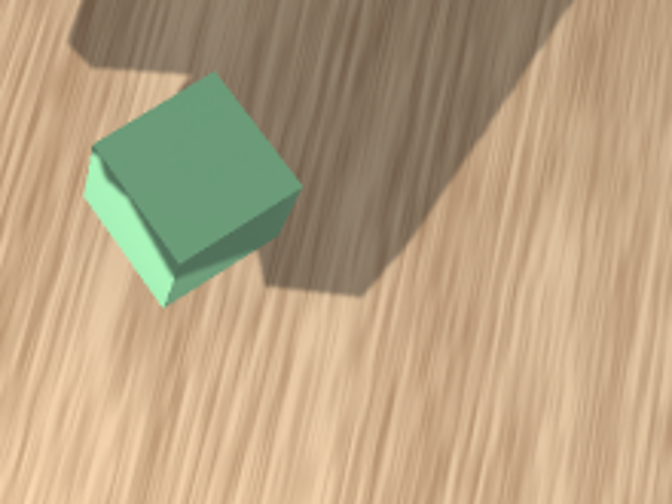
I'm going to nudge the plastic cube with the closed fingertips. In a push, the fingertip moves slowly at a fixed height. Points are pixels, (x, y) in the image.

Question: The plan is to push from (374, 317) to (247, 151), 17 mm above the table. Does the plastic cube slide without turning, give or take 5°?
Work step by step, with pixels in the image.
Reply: In the image, it goes mostly up.
The center of mass is at (188, 191). Projected to the push's height, it's at (191, 182).
The push's line passes right of the center of mass.
Pushing up, right of the center of mass, turns it counterclockwise.
Answer: No.
